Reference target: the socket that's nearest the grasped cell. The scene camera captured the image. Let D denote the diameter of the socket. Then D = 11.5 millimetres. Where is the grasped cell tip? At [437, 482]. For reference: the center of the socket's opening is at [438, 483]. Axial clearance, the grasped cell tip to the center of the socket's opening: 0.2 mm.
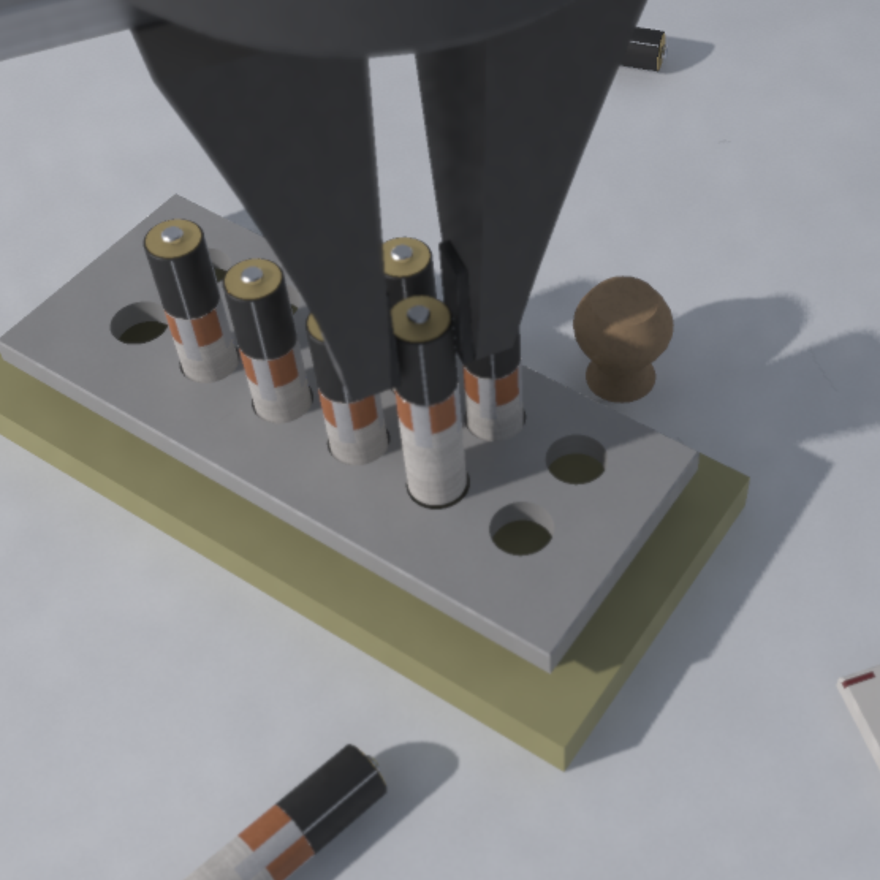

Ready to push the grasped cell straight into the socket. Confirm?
Yes. It's lined up and straight, so guide it straight in.
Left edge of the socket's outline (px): [406, 487]
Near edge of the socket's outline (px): [441, 509]
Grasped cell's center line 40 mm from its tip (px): [421, 335]
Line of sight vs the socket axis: 36°
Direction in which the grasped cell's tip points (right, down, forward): [-0.03, 0.63, 0.78]
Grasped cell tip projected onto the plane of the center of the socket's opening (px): [437, 483]
